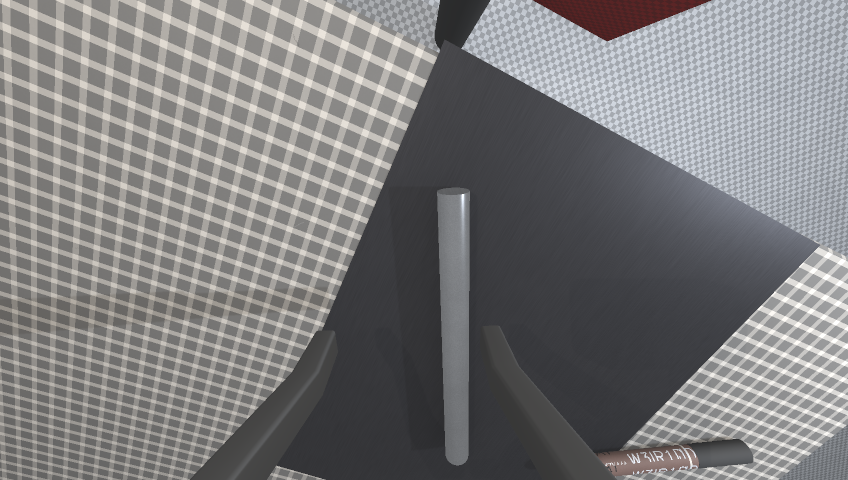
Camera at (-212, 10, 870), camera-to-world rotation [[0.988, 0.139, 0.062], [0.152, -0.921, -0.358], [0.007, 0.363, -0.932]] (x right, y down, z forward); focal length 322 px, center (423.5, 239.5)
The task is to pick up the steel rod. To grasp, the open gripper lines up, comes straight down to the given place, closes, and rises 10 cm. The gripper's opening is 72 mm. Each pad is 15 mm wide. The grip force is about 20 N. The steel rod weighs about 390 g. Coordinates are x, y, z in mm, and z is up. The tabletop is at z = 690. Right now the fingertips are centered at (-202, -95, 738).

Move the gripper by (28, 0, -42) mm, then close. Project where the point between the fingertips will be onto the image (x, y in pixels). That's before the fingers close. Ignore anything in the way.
(455, 301)

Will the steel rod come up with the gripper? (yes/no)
yes
